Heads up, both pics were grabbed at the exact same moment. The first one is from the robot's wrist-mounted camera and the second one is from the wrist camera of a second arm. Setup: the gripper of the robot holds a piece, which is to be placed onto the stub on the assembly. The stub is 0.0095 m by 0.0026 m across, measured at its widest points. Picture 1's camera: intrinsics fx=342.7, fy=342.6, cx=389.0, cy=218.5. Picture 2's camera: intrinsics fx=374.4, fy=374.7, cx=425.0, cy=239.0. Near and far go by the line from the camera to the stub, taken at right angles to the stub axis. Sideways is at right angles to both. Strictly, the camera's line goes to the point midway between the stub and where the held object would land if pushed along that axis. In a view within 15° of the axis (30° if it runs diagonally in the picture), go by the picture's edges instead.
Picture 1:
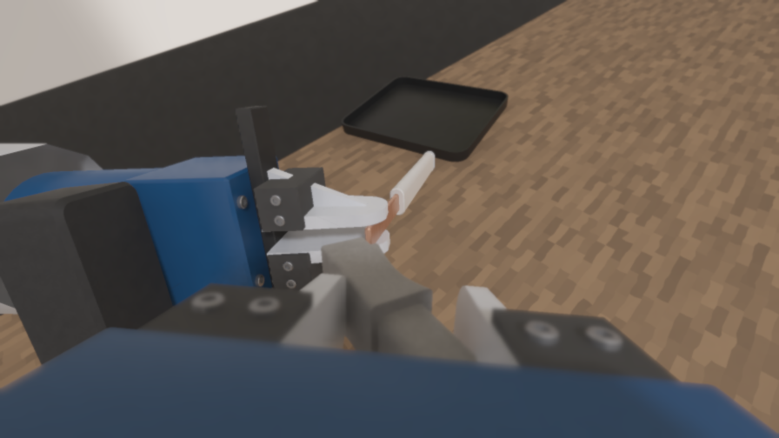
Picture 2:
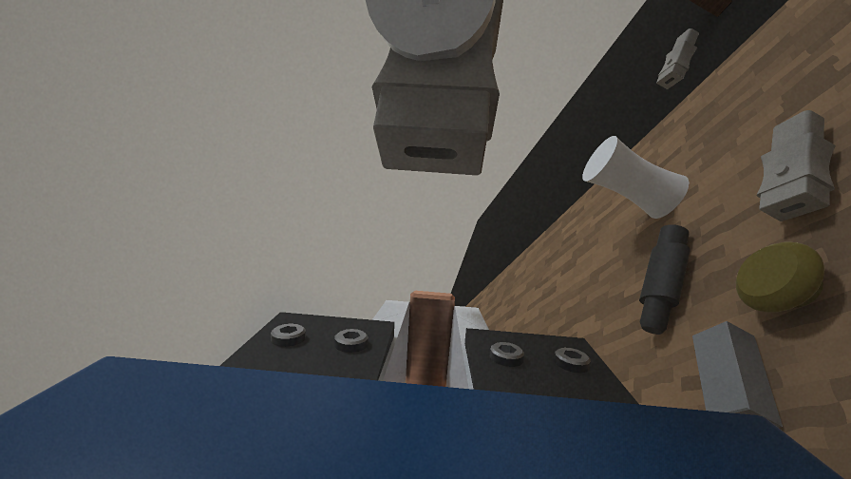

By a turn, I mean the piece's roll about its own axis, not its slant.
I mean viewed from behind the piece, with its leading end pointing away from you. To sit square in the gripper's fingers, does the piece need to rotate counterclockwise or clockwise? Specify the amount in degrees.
4 deg clockwise

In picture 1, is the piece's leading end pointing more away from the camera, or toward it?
Away
